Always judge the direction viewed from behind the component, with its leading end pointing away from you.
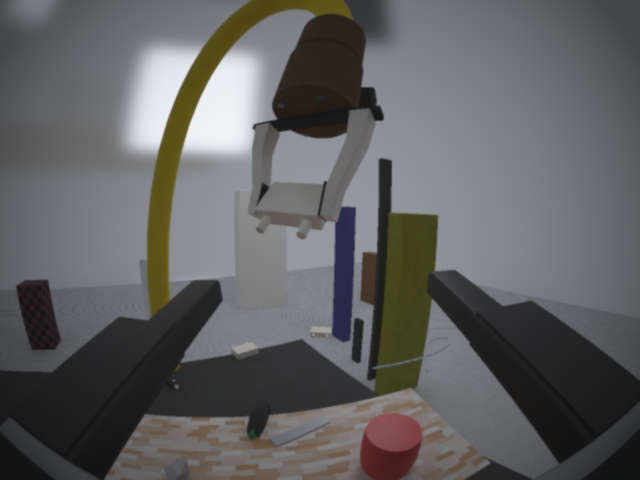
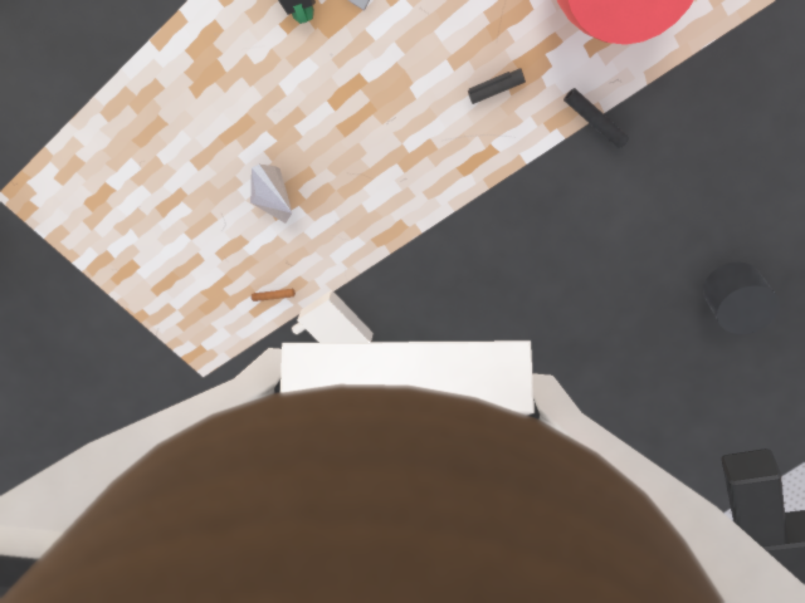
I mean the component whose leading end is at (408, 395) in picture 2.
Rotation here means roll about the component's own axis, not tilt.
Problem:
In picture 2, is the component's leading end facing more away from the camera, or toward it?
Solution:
away
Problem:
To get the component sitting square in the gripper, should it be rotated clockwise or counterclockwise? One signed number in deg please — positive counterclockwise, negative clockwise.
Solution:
-6
